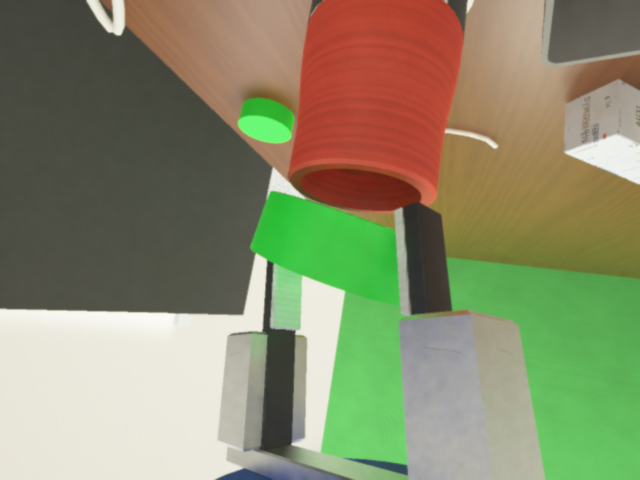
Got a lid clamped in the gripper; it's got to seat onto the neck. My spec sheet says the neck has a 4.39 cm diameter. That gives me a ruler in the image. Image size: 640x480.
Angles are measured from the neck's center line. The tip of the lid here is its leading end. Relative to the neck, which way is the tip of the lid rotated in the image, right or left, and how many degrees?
Right, 11 degrees

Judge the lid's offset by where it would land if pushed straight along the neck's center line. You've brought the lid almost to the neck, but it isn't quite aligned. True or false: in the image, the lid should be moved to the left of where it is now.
False

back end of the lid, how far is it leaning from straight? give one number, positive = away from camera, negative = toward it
+11°

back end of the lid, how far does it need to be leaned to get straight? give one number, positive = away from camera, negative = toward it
-11°

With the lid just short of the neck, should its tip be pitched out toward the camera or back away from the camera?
Back away from the camera
